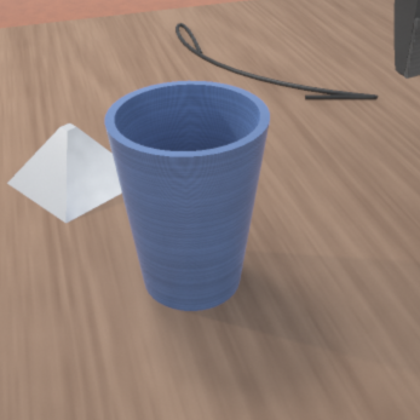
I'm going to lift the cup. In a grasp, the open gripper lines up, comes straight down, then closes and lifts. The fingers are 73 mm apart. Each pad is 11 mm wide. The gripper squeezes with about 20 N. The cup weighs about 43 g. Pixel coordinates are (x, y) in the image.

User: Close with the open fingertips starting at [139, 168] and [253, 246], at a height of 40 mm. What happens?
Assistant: It's held firmly, and lifts cleanly.
